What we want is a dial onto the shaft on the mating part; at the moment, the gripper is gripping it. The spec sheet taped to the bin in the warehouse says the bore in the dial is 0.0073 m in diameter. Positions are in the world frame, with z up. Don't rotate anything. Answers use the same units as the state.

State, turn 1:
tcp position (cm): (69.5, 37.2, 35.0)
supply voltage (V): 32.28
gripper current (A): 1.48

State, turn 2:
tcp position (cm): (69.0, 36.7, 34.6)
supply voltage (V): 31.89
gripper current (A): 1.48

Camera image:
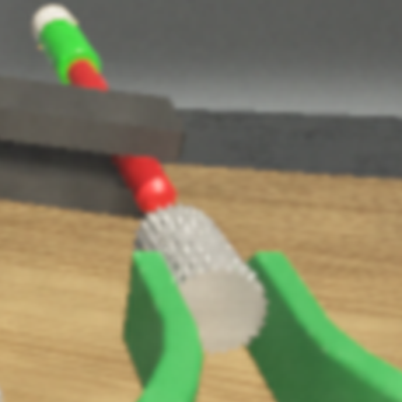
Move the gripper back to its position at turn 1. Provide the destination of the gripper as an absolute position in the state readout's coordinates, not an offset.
(69.5, 37.2, 35.0)

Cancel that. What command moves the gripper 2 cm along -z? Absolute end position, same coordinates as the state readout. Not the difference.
(69.0, 36.7, 32.6)
